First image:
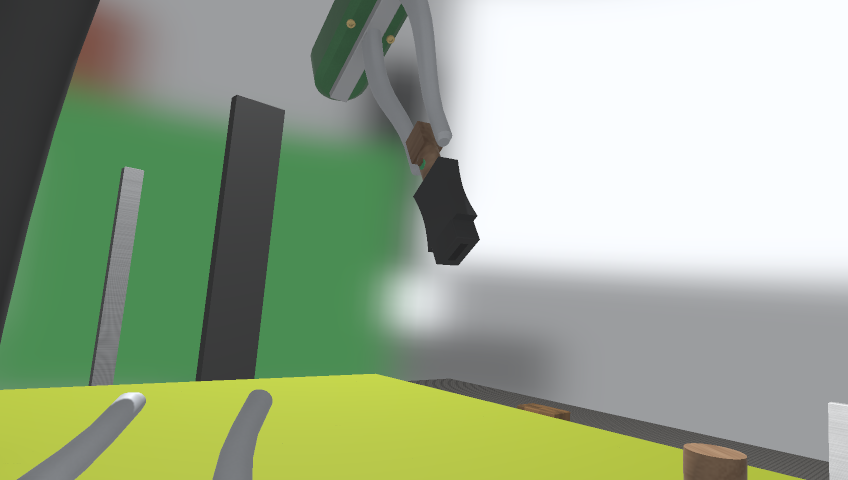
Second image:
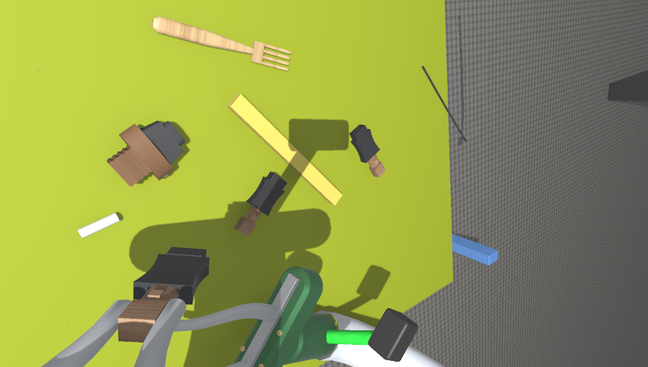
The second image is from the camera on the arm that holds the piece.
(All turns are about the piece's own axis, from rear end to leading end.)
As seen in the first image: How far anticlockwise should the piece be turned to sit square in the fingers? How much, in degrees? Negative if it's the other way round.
-6
